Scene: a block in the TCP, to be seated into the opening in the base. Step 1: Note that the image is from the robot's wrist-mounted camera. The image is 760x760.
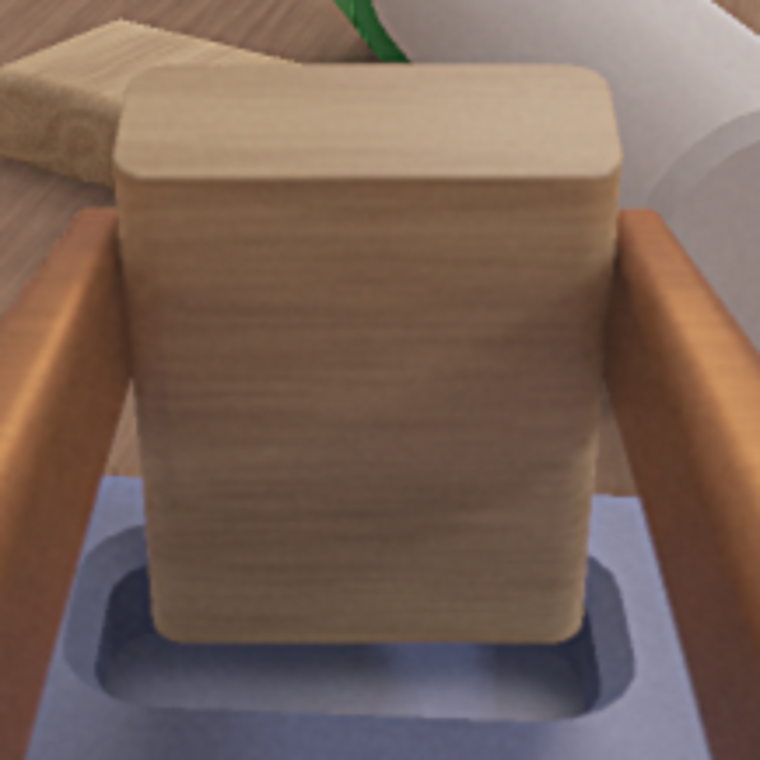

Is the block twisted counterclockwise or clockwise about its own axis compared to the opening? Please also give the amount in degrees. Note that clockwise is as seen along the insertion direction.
0°
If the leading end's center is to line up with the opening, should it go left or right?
left
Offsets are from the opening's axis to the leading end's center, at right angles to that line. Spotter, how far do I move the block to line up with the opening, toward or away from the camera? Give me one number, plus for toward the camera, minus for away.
+1.7 mm
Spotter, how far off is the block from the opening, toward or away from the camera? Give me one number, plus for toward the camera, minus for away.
-1.7 mm
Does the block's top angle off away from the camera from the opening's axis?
no
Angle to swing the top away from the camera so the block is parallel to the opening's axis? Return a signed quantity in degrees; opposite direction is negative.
11
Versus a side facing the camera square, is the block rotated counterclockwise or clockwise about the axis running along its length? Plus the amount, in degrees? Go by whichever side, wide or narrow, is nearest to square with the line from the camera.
0°
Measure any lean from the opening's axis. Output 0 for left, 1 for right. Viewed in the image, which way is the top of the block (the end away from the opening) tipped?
0
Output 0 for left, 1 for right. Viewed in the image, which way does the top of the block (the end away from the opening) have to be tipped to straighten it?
1
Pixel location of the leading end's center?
(367, 576)
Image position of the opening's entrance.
(350, 613)
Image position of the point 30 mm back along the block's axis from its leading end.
(367, 201)
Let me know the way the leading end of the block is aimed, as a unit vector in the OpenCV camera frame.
[0.00, 0.82, 0.57]
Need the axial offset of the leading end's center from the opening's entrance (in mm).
1.8 mm
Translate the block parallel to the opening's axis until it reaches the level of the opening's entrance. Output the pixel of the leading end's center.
(366, 599)
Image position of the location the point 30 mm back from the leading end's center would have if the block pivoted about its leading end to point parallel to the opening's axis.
(392, 158)
